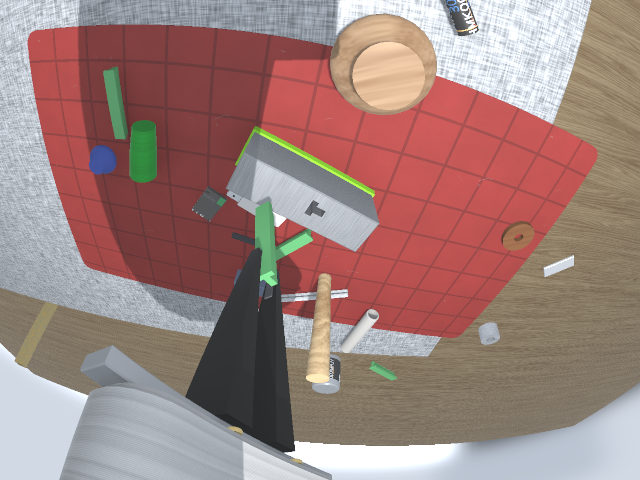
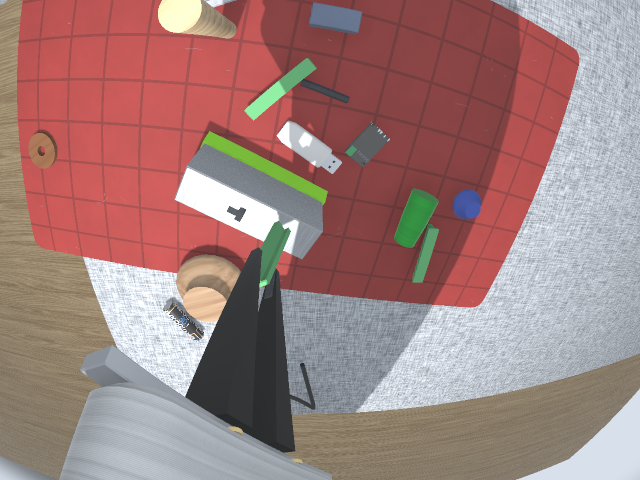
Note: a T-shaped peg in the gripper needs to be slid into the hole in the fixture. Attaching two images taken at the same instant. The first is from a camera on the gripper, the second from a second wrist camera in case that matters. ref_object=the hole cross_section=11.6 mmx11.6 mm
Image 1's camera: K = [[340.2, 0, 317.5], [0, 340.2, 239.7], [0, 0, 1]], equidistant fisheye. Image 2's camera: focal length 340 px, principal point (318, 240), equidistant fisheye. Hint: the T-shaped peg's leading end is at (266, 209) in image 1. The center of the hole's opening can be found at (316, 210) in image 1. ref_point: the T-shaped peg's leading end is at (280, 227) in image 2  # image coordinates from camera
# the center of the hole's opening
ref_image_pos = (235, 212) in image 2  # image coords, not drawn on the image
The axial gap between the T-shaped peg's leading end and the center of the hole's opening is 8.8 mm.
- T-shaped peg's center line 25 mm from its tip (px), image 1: (267, 236)
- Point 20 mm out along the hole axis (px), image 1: (316, 227)
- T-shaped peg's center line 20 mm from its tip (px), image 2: (273, 242)
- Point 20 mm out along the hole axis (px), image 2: (229, 229)
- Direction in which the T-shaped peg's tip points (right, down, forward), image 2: [0.13, -0.49, 0.86]
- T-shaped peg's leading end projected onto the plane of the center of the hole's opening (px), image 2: (281, 220)
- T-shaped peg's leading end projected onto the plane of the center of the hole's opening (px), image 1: (268, 202)

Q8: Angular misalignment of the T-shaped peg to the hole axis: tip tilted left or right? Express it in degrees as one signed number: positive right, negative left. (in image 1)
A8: -8

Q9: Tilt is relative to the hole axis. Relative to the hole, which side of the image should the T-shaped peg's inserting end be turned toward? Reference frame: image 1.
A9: Right

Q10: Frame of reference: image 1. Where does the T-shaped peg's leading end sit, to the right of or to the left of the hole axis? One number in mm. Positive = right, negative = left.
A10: -31.6

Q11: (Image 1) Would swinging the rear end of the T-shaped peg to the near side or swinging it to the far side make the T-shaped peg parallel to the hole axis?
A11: Near side

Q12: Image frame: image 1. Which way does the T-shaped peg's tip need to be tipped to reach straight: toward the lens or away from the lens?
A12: Away from the lens, by 6°.

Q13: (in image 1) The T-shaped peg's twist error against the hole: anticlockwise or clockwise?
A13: The twist error is clockwise.

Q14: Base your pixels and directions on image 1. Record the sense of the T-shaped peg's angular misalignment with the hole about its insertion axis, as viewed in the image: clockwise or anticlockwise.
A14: clockwise
